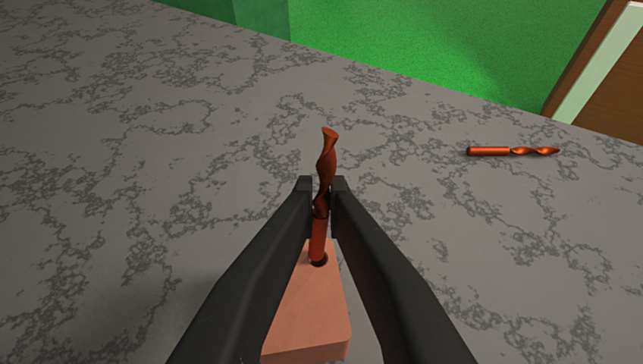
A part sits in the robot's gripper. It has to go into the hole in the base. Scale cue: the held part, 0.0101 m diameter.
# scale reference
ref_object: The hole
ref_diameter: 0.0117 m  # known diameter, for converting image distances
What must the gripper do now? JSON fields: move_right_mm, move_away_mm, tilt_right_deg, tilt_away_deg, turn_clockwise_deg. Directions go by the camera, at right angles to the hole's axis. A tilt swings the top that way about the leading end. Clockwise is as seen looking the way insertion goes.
{"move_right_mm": 1.3, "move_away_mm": -0.8, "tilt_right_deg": -5, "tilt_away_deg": -4, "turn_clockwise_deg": 0}
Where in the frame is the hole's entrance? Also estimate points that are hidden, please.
(317, 258)
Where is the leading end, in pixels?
(315, 255)
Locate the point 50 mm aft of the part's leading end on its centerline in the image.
(321, 201)
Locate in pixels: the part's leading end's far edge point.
(315, 249)
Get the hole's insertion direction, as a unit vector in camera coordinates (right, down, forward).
[0.00, 0.68, 0.73]
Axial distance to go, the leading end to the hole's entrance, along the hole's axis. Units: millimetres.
2.4 mm
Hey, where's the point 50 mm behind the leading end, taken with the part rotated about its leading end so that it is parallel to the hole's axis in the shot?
(314, 206)
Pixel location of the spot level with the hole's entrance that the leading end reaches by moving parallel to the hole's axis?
(315, 257)
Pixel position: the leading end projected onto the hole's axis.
(317, 256)
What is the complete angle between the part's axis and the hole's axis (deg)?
6°
